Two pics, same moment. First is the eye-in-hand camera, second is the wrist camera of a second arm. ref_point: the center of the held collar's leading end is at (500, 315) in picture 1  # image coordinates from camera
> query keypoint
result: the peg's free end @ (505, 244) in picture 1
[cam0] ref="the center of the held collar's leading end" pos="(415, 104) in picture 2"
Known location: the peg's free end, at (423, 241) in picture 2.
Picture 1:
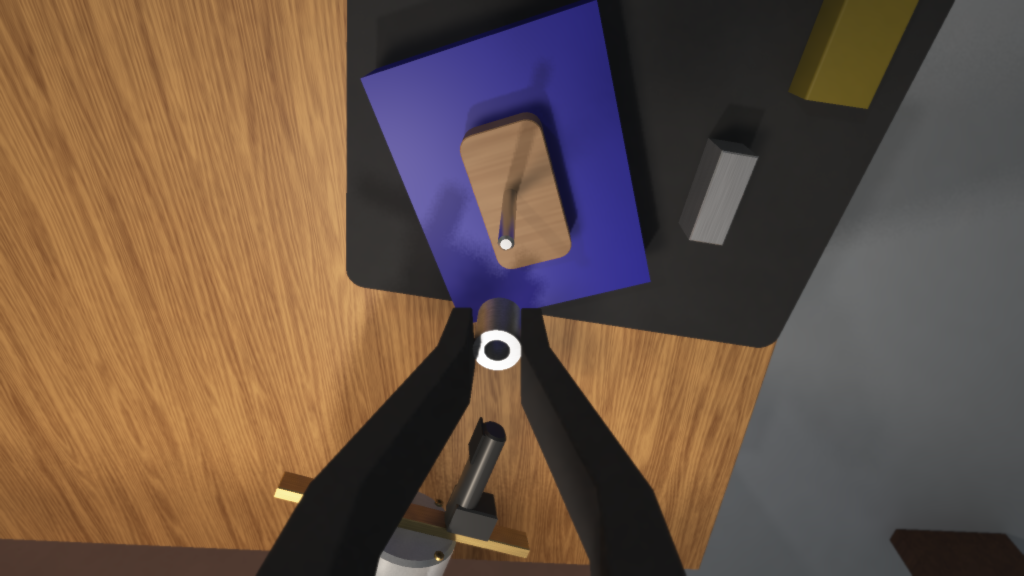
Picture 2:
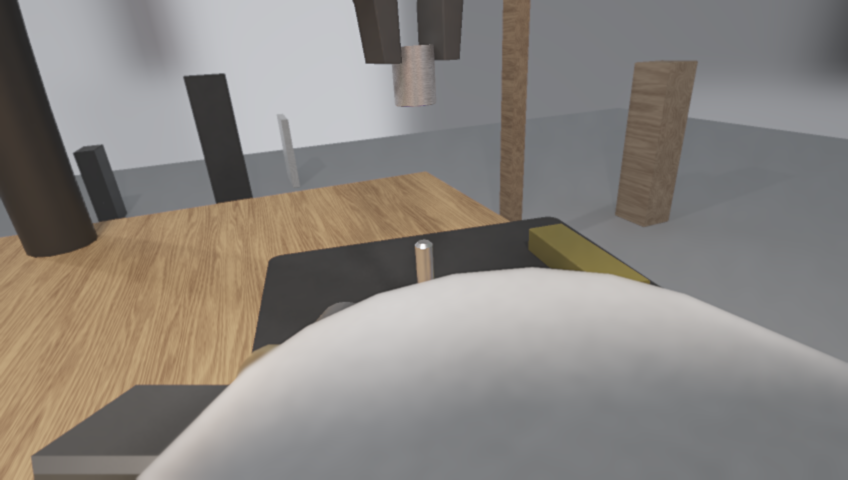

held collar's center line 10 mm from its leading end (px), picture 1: (498, 333)
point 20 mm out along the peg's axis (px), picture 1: (504, 266)
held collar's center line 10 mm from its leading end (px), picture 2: (413, 74)
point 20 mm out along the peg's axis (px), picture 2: (420, 195)
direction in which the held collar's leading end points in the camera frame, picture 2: [0.05, 0.91, 0.41]
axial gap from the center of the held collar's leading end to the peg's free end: 54.6 mm
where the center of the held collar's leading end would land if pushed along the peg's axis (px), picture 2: (423, 242)
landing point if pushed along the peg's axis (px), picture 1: (505, 245)
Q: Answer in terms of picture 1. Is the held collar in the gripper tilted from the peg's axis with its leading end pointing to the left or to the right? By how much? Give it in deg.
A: 0 degrees
